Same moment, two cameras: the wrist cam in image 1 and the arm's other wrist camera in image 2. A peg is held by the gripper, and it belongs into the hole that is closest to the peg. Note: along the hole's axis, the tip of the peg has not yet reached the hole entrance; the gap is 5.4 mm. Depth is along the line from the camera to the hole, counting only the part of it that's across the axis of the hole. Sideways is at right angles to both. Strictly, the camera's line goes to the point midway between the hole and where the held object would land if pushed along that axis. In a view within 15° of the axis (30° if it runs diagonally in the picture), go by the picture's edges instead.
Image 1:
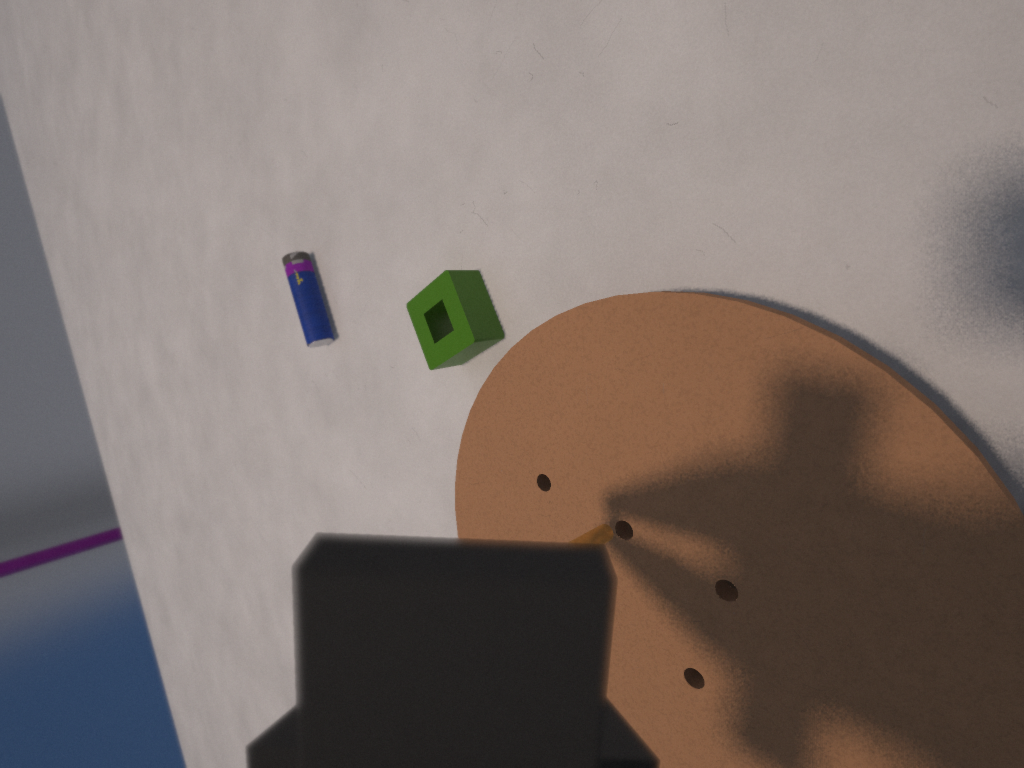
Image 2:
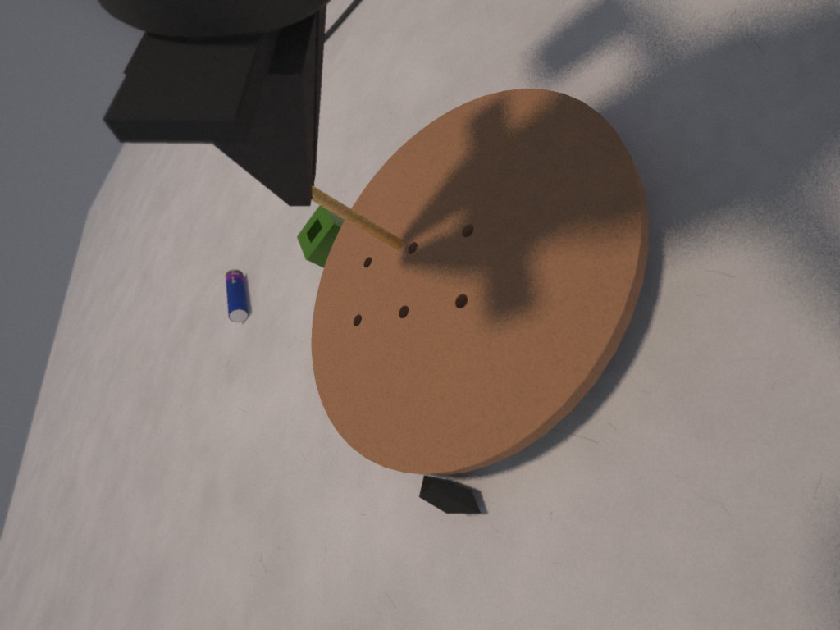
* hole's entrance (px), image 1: (624, 530)
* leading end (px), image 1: (606, 532)
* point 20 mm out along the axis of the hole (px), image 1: (586, 558)
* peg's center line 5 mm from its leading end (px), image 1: (596, 537)
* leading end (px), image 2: (399, 244)
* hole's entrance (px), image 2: (412, 248)
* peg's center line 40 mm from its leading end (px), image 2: (324, 200)
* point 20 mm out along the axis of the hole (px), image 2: (380, 228)
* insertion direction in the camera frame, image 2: [0.66, 0.32, 0.67]
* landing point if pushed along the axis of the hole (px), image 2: (407, 249)
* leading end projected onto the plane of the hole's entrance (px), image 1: (615, 525)
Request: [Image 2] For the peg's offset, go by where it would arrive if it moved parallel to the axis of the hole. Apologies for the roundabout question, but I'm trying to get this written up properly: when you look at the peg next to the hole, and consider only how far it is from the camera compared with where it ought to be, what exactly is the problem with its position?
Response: It's too far from the camera
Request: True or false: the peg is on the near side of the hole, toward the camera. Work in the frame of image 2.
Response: False
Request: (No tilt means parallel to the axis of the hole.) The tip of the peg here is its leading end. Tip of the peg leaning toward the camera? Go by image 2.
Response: Yes
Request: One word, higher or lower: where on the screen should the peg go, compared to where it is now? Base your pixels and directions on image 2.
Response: higher
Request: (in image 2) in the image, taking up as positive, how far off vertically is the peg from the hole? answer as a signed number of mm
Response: -1.8 mm
